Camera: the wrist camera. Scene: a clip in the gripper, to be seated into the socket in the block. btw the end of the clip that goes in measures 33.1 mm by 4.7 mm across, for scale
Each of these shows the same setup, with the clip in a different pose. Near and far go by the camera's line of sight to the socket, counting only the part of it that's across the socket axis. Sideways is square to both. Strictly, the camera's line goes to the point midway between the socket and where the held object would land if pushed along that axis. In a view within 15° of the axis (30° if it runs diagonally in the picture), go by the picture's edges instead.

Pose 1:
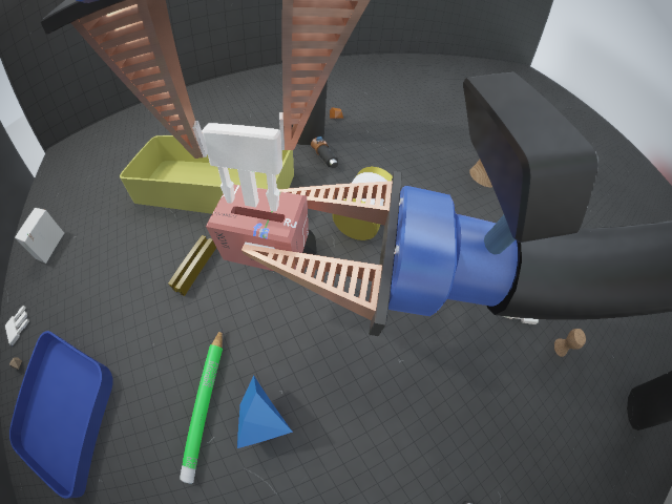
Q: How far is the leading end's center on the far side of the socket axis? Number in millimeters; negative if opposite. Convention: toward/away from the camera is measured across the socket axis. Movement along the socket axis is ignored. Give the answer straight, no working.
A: -4.3
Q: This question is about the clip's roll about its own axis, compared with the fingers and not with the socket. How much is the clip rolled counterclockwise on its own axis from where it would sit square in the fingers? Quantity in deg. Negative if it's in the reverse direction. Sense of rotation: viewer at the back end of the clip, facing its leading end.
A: -19.3
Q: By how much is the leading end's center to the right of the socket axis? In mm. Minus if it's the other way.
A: -1.4
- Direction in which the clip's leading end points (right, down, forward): [-0.08, 0.56, 0.82]

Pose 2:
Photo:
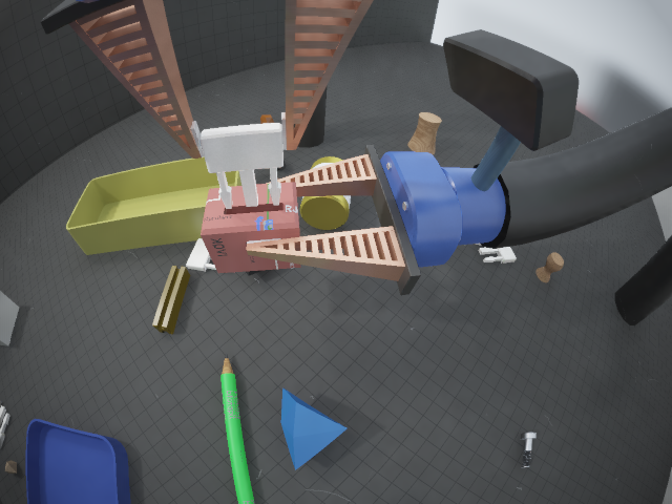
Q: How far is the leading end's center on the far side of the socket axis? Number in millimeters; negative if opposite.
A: 0.0
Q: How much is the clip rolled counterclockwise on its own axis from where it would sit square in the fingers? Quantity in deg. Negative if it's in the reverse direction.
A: 0.0
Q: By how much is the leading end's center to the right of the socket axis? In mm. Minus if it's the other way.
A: 0.0
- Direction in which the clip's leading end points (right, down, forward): [-0.08, 0.56, 0.82]

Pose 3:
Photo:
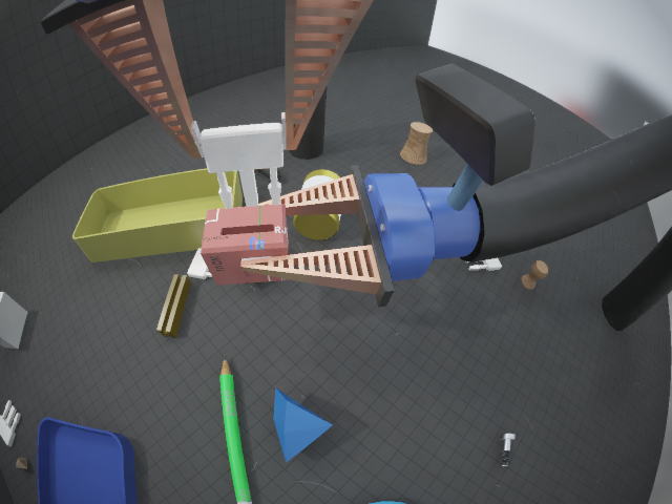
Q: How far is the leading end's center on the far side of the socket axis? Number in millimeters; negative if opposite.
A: -5.2
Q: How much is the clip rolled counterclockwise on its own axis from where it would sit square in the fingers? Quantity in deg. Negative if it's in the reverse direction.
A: 0.0
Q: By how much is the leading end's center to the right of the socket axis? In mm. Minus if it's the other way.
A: +6.5
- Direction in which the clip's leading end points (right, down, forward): [-0.08, 0.56, 0.82]

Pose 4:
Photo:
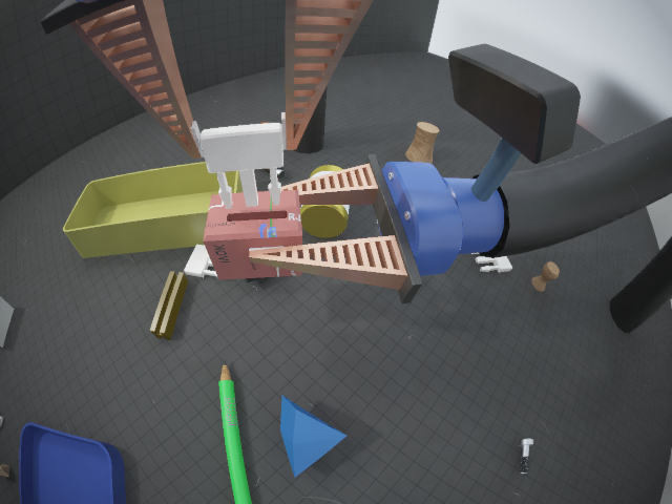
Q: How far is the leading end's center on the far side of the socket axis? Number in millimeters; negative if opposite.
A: +3.0
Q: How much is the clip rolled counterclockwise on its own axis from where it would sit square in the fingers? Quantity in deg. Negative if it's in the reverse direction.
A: 0.0
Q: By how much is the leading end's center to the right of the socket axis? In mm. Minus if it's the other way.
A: -1.3
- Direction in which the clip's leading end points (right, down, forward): [-0.08, 0.56, 0.82]

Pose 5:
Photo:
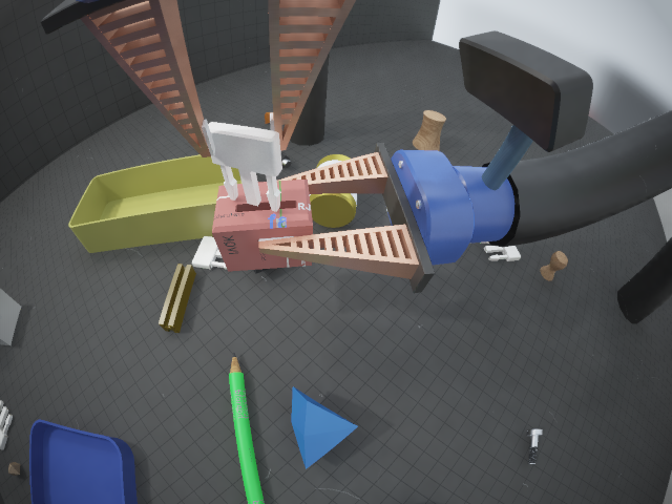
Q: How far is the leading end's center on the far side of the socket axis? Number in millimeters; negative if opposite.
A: +2.5
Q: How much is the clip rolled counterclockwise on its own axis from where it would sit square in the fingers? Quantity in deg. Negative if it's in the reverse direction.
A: -25.6
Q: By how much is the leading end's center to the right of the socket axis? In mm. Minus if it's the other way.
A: -5.9
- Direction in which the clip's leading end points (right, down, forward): [-0.06, 0.53, 0.84]

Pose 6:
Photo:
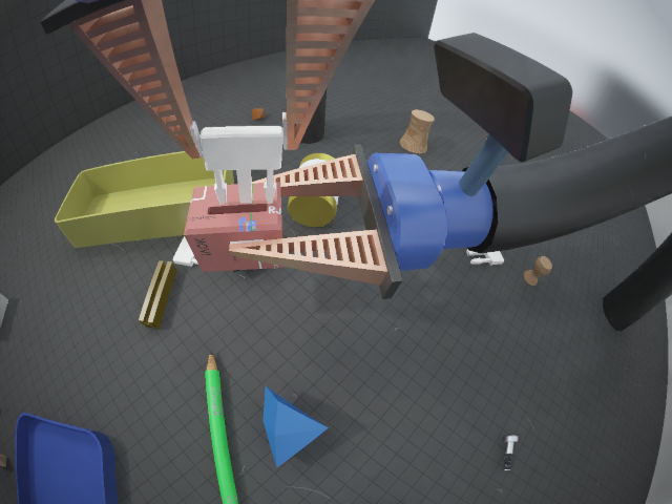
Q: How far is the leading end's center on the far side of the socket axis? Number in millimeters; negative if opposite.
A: +2.3
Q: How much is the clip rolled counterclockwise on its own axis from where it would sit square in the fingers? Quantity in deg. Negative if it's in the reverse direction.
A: -0.2
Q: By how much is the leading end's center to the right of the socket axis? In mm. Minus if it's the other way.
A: +6.1
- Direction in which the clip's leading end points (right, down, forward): [-0.18, 0.50, 0.85]

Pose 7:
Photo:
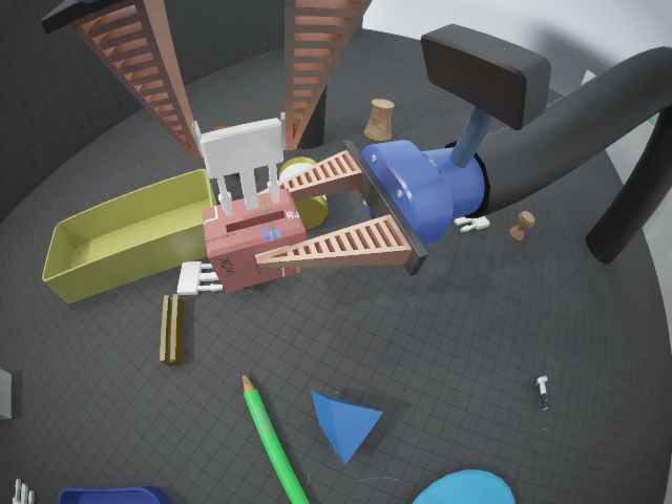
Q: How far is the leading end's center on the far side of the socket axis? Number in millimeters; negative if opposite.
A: +4.3
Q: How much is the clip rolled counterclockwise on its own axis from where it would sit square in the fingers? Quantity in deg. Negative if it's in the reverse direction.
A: +15.7
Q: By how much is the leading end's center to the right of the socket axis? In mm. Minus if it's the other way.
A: -0.2
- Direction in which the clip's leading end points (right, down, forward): [-0.08, 0.61, 0.79]

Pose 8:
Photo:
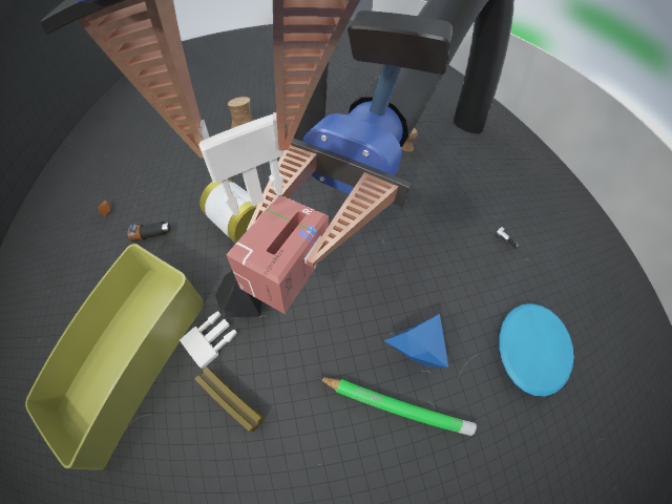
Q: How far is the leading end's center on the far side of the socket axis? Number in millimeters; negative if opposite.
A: +10.8
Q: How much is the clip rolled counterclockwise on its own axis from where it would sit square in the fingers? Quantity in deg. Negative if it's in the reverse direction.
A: +23.5
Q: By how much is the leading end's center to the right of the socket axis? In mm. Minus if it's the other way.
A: -14.5
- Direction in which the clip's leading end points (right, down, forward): [-0.03, 0.52, 0.85]
